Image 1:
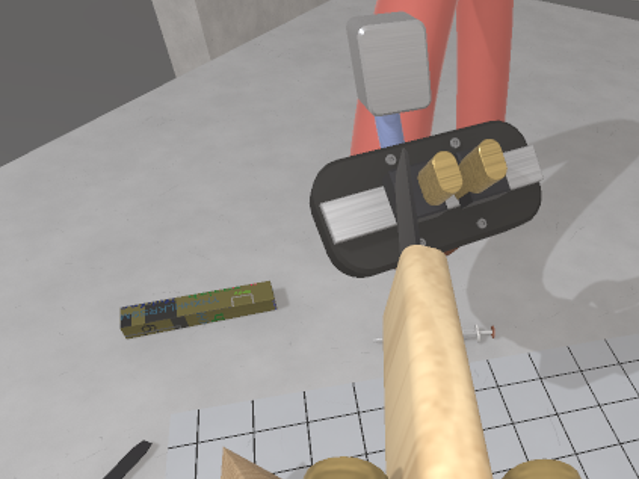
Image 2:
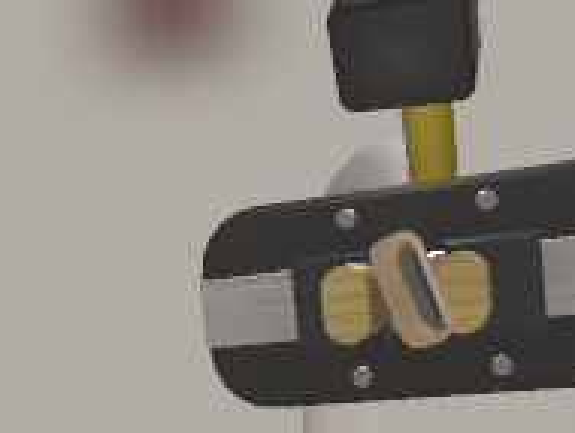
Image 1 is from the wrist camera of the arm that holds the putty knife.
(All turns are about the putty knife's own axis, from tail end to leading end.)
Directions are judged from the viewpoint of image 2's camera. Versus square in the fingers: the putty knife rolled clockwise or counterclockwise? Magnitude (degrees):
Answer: Counterclockwise, 16°
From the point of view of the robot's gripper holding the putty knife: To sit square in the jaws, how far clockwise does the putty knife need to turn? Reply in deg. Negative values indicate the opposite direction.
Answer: -16
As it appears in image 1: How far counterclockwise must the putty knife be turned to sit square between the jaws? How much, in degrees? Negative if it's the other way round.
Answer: 16
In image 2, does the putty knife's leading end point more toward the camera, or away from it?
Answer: Toward
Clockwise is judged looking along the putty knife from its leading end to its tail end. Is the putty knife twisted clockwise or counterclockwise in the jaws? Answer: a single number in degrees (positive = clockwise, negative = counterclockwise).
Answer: -16
